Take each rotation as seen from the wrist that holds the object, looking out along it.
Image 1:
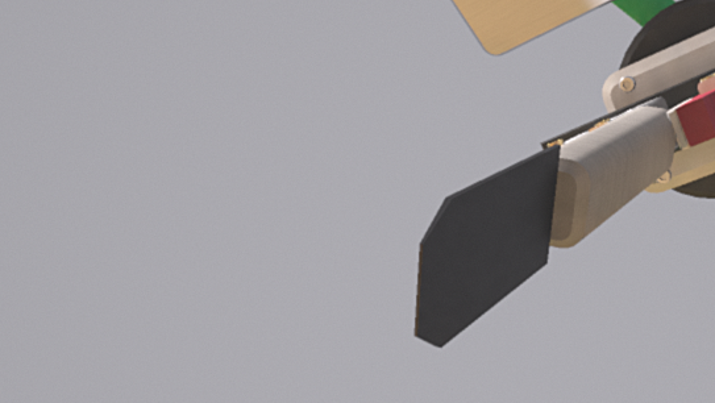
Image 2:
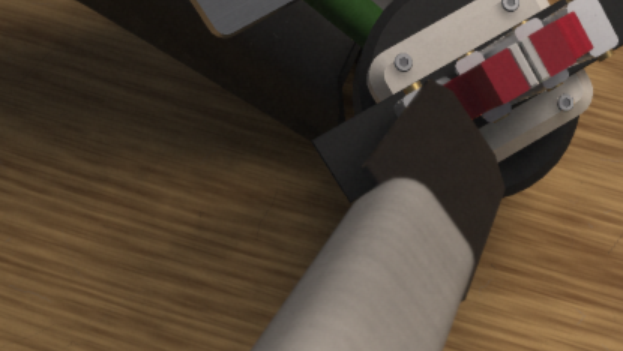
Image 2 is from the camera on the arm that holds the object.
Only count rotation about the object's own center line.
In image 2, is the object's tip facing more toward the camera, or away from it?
away
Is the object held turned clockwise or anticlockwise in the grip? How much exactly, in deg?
anticlockwise, 30 deg
